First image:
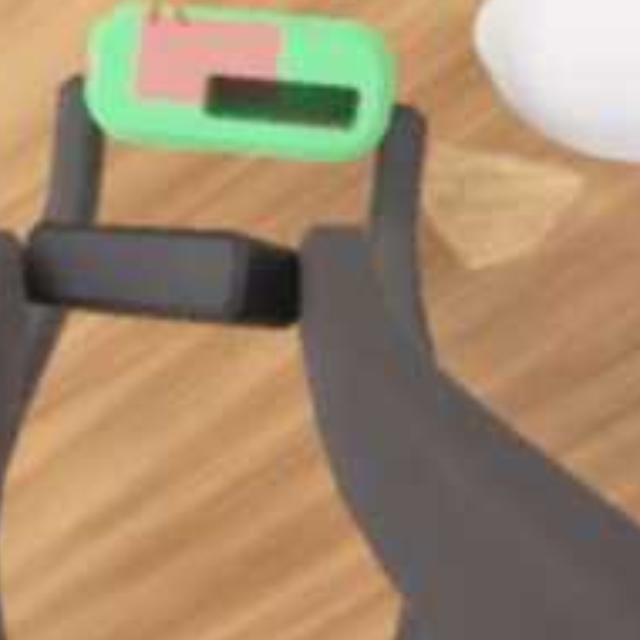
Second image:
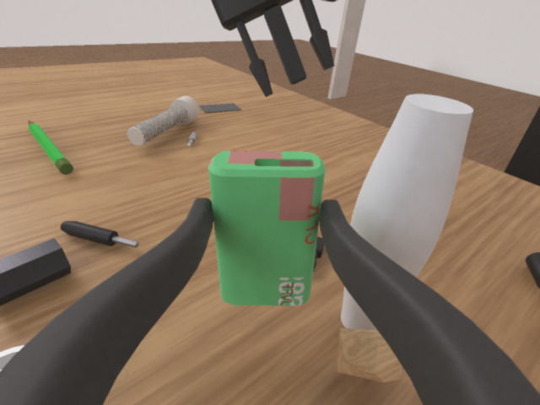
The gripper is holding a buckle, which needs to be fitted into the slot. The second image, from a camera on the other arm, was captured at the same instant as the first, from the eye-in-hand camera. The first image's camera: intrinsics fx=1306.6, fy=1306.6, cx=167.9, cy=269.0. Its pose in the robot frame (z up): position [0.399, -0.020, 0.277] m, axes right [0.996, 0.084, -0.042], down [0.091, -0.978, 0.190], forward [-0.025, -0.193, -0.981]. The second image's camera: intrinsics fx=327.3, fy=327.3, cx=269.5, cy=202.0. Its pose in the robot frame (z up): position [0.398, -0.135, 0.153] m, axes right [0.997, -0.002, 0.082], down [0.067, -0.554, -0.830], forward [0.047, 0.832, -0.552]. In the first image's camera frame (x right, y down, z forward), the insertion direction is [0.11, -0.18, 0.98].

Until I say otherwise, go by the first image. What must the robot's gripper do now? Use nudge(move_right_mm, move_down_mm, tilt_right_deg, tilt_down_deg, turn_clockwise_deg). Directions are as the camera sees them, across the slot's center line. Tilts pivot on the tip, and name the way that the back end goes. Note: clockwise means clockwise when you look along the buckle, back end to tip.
nudge(0.2, -20.3, 23, 15, 3)

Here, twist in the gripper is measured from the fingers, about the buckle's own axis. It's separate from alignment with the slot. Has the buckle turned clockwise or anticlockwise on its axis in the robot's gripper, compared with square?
clockwise
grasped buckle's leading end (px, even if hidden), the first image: (269, 298)
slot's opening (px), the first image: (280, 102)
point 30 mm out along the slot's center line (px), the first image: (274, 115)
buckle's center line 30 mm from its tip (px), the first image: (135, 270)
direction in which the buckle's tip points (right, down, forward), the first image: [0.48, 0.11, 0.87]
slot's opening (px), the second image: (284, 162)
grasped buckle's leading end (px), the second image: (298, 82)
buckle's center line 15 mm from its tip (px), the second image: (275, 19)
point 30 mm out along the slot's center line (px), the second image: (288, 73)
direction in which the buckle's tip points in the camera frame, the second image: [0.40, 0.87, 0.30]
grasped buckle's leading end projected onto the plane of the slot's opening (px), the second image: (292, 192)
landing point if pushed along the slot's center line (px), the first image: (277, 252)
